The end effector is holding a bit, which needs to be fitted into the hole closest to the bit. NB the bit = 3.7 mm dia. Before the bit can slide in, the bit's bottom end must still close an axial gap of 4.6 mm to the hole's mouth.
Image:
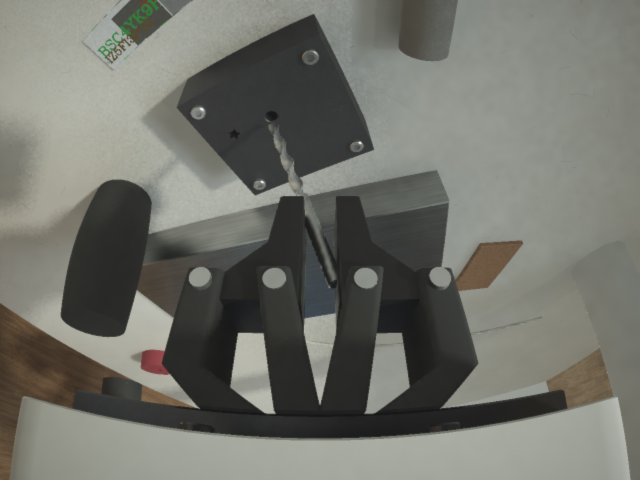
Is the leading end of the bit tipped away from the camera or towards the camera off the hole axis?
away
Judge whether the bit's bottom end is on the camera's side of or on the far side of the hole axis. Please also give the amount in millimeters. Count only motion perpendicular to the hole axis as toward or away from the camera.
0 mm
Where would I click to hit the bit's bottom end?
(273, 125)
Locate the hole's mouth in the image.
(271, 116)
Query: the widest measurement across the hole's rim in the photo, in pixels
12 px
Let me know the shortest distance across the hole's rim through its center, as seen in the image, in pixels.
10 px
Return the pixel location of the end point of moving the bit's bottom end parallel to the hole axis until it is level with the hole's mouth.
(273, 117)
